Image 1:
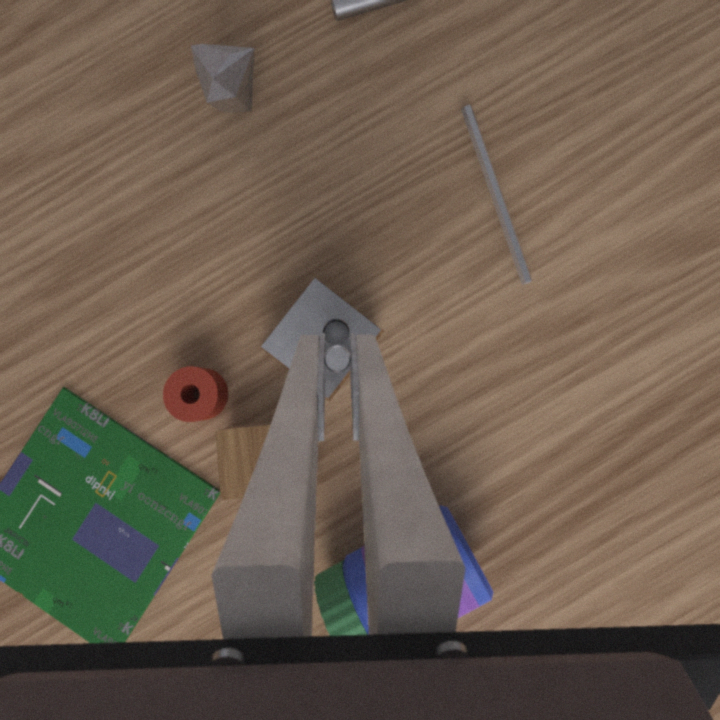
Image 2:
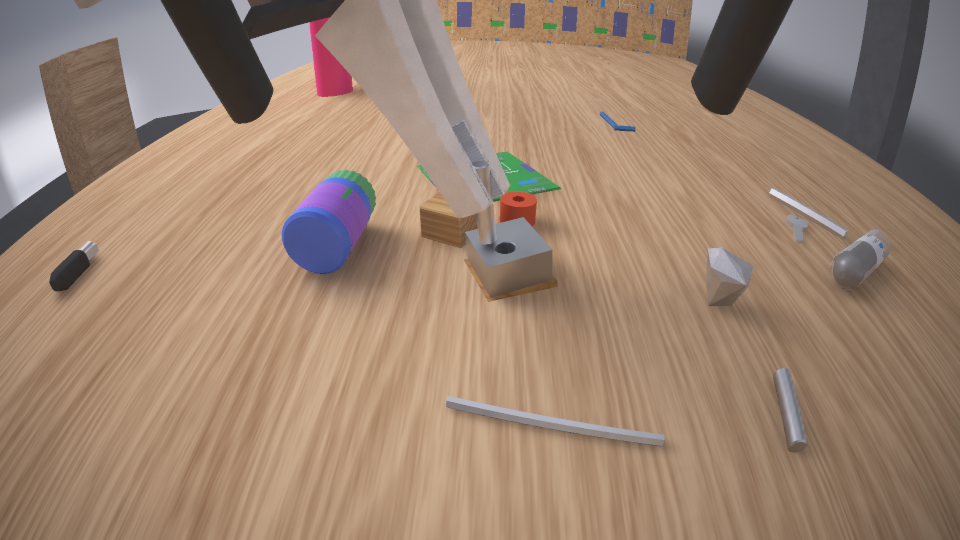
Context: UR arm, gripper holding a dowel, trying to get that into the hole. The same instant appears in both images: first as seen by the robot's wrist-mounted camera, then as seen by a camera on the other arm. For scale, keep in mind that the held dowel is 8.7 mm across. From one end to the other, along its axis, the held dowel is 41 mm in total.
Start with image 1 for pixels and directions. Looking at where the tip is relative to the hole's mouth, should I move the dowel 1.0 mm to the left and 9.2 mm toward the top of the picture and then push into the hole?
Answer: Yes. It's already straight, so go ahead.
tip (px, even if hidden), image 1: x=338, y=355
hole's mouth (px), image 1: x=336, y=332
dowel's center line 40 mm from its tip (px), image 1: x=337, y=359
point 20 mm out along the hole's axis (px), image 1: x=336, y=329
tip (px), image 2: x=487, y=240
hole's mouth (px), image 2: x=505, y=247
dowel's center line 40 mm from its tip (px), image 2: x=479, y=165
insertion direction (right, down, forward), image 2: [0.09, 0.79, 0.60]
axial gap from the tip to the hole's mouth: 2.0 mm
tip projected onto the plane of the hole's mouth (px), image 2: x=488, y=244
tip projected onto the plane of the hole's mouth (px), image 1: x=338, y=355

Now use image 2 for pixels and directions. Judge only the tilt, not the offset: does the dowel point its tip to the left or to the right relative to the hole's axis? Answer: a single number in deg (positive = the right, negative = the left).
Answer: 1
